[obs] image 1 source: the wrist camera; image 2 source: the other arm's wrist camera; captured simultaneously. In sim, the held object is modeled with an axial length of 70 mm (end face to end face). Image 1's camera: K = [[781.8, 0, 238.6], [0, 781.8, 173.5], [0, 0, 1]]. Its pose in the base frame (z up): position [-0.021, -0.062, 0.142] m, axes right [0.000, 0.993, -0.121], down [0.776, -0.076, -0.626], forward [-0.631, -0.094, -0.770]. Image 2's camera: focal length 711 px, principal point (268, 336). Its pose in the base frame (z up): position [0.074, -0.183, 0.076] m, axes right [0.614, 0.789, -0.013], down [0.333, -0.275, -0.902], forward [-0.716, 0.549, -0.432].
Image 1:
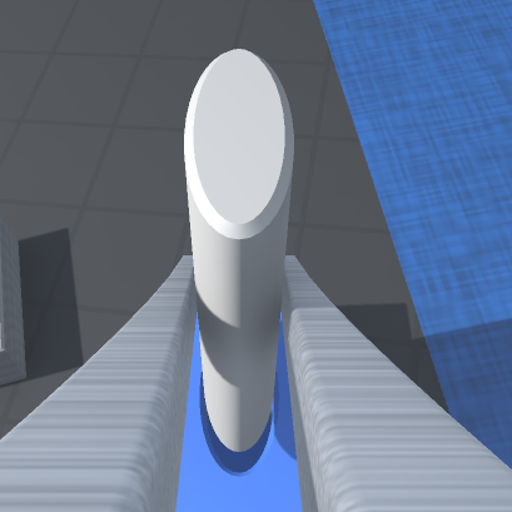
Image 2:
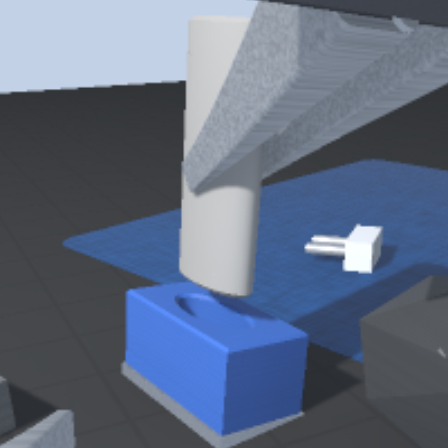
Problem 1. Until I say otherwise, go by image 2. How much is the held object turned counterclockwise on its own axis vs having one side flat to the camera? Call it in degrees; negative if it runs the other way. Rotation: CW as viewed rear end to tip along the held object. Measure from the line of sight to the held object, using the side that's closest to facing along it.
35
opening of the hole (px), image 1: (239, 390)
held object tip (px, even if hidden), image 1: (239, 372)
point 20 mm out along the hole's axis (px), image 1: (239, 344)
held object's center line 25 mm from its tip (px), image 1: (239, 307)
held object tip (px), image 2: (214, 282)
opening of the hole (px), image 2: (213, 310)
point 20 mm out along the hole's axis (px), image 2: (217, 243)
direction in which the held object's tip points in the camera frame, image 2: [-0.08, 0.93, 0.36]
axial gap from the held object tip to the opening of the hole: 8.3 mm
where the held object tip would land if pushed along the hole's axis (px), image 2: (213, 310)
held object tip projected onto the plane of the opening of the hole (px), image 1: (239, 390)
